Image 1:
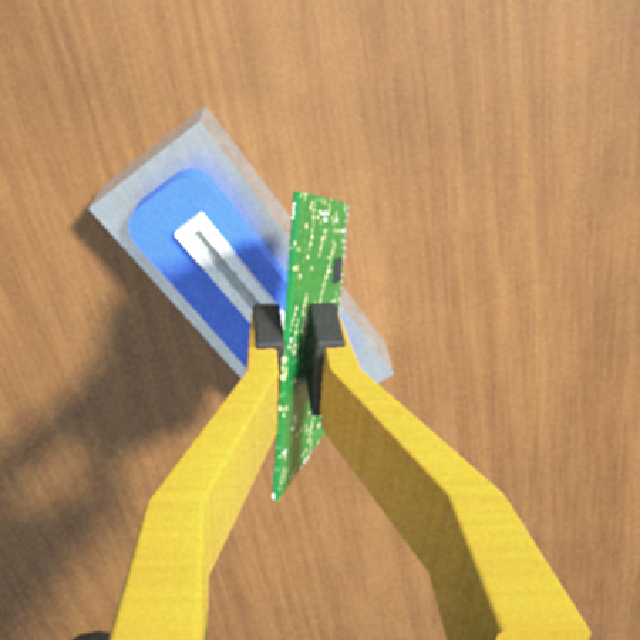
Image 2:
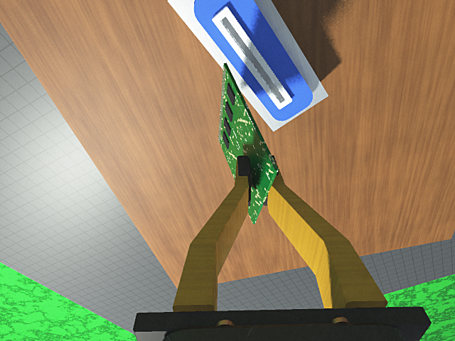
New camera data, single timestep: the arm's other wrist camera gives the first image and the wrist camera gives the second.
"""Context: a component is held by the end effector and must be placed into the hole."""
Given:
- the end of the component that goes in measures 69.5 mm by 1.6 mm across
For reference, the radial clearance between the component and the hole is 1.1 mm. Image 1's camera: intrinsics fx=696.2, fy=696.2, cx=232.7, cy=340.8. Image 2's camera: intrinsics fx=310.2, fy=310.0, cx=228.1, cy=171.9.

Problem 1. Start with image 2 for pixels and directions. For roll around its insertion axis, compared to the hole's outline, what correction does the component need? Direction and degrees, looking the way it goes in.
Counterclockwise 37°
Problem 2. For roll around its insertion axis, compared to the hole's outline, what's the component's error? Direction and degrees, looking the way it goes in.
Clockwise 37°
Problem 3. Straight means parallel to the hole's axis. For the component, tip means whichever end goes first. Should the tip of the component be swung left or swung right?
It should be swung right.
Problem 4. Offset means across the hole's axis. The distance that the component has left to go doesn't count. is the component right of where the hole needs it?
no
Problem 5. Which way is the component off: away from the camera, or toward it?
away
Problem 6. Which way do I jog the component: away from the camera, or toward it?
toward
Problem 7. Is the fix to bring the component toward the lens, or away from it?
Toward the lens, 7.8 mm.
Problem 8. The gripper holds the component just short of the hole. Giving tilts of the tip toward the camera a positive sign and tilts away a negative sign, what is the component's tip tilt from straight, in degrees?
+25°
